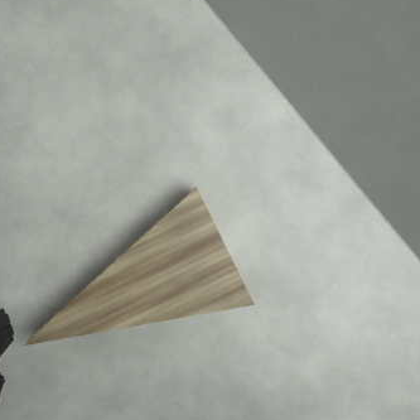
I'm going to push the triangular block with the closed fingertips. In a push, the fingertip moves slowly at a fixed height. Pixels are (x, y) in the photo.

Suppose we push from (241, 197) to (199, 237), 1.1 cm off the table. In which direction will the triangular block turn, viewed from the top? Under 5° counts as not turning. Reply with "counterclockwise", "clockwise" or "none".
none
